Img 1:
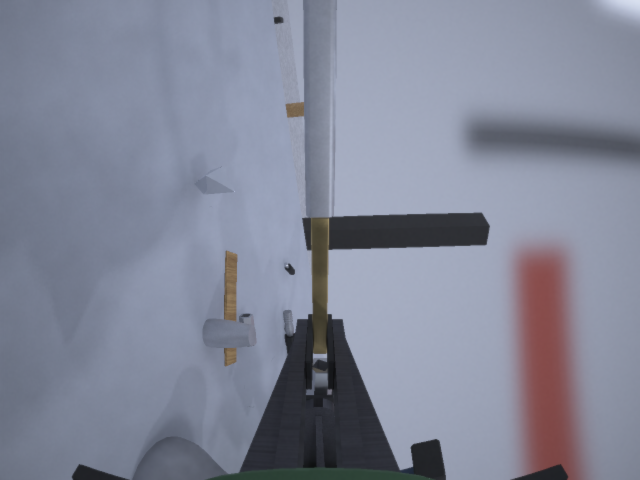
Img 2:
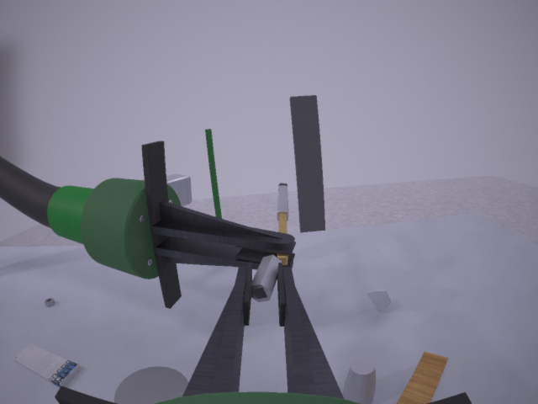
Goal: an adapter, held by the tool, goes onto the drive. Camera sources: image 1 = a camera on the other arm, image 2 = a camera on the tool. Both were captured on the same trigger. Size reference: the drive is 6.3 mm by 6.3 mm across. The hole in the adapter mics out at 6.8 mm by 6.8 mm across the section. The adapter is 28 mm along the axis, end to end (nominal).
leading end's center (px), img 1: [321, 365]
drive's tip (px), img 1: [320, 350]
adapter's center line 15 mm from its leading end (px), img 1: [319, 387]
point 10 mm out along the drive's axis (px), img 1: [320, 362]
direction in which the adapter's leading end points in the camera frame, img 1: [0.06, -0.94, -0.34]
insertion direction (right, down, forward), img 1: [0.00, -0.86, -0.51]
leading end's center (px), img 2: [272, 263]
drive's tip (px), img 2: [282, 261]
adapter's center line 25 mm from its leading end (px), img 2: [261, 289]
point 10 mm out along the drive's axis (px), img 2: [282, 270]
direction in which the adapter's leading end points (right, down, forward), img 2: [0.24, -0.37, 0.90]
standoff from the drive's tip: 4.1 mm
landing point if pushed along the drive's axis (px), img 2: [272, 259]
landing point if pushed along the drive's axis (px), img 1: [321, 359]
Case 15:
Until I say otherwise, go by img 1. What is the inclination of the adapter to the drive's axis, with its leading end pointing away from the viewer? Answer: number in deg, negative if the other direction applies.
11
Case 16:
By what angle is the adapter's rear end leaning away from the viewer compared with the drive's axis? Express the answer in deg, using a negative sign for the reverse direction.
-11
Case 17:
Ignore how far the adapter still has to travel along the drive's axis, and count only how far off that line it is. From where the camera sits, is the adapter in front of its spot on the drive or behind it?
in front
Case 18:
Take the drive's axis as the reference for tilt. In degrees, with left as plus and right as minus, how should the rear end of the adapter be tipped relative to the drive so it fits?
-4°
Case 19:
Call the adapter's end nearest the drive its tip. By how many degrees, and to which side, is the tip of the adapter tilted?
4° to the right
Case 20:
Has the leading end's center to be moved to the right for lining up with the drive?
no
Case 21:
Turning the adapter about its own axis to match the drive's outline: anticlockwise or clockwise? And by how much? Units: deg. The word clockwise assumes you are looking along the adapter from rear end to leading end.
clockwise, 25°
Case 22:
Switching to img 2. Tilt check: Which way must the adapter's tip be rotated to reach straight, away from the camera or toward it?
The tip must be rotated 4° away from the camera.
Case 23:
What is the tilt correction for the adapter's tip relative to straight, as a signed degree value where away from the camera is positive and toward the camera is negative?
+4°
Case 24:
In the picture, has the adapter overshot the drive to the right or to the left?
It has overshot to the left.
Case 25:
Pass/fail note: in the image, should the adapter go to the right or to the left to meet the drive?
To the right
